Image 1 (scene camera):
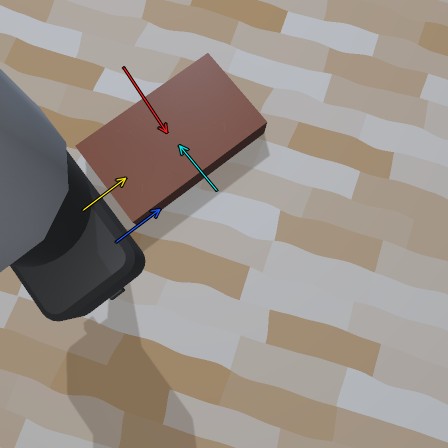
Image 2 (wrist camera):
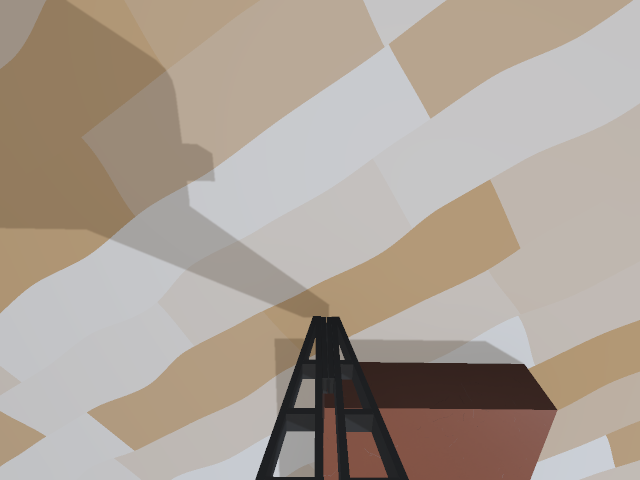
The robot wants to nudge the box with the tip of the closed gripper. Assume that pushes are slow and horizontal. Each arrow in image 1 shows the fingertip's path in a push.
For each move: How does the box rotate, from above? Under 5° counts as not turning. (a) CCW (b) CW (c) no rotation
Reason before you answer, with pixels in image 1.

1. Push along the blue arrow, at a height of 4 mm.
Center of mass: [173, 139]
Path: [116, 241] to [159, 209]
Looking along the push, its line passes 42 mm right of the center of mass.
Pushing on the right turns it counterclockwise.
Answer: a
